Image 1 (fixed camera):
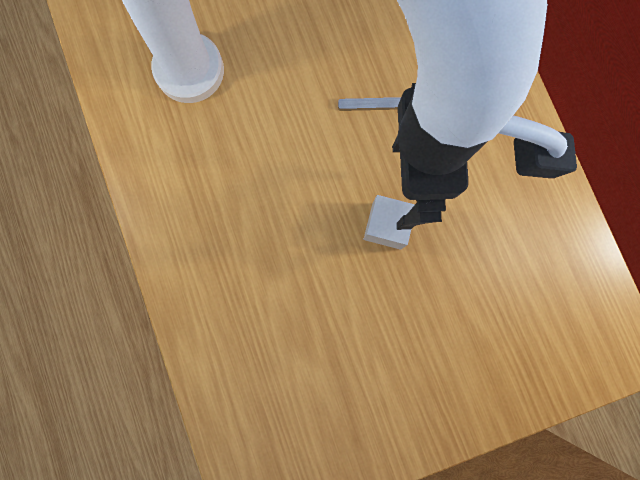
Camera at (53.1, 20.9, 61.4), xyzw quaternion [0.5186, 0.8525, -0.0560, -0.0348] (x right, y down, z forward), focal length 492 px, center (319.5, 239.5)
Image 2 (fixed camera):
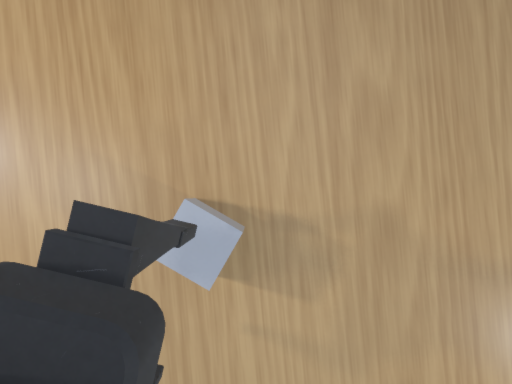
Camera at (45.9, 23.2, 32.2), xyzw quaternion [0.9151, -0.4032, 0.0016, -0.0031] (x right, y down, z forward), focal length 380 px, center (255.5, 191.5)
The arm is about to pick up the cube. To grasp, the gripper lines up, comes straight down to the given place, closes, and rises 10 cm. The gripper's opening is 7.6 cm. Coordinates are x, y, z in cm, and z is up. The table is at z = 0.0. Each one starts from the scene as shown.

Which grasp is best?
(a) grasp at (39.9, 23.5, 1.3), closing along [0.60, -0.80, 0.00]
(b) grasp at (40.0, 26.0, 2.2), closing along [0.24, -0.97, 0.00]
(a)

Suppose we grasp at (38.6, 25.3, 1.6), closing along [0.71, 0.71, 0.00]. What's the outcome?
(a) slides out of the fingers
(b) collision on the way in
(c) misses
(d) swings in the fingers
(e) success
a

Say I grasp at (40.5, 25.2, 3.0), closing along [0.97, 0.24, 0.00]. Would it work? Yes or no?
Yes

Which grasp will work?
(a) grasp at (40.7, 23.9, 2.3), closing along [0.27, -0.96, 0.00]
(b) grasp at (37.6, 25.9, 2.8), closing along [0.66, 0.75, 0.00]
(a)

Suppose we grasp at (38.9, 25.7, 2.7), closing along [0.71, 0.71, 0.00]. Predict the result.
It slips out as the fingers close.

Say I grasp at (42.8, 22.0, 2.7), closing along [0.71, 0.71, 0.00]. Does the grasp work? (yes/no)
no
